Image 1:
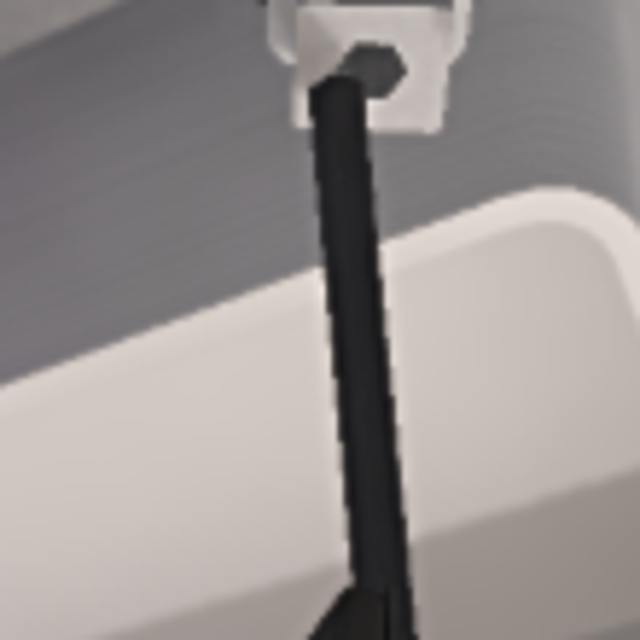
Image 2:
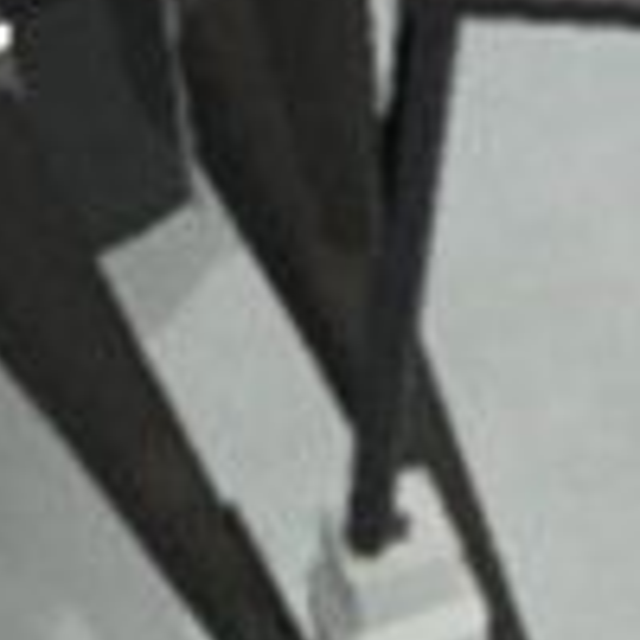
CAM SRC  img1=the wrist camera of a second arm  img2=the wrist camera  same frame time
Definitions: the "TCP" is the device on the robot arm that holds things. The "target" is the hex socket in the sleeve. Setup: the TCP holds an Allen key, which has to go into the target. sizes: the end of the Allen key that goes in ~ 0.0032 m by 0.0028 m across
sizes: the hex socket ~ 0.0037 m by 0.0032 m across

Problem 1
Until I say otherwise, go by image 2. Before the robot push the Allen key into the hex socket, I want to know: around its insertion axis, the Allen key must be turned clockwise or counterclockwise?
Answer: Counterclockwise
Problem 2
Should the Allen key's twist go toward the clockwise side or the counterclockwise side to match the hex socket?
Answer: counterclockwise
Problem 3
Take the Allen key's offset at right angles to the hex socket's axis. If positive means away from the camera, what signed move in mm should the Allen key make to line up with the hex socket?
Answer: +1 mm
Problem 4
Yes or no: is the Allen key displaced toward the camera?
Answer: Yes
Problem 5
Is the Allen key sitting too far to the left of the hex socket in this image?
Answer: Yes
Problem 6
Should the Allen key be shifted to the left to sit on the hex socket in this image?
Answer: No
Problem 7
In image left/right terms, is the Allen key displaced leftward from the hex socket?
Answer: Yes
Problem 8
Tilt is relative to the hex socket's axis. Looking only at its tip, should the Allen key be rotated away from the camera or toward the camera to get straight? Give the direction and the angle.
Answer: Toward the camera, 9°
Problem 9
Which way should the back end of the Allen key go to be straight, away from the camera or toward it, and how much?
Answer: Away from the camera, 9 degrees.
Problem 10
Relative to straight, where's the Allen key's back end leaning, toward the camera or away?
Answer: It's leaning toward the camera.
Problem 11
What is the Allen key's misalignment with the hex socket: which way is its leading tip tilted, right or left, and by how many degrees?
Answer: Left, 8 degrees
